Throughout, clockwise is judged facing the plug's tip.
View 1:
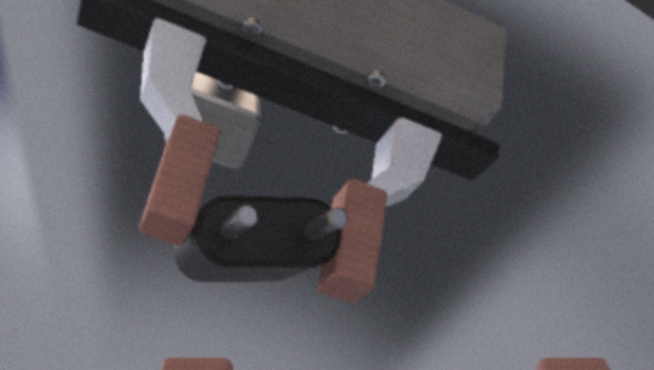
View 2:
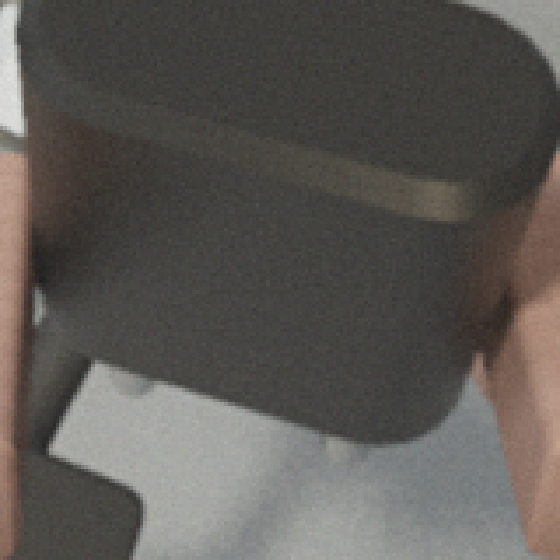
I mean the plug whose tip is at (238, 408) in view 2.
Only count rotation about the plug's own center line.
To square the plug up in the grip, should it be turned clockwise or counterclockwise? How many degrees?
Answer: Clockwise, 18.4°
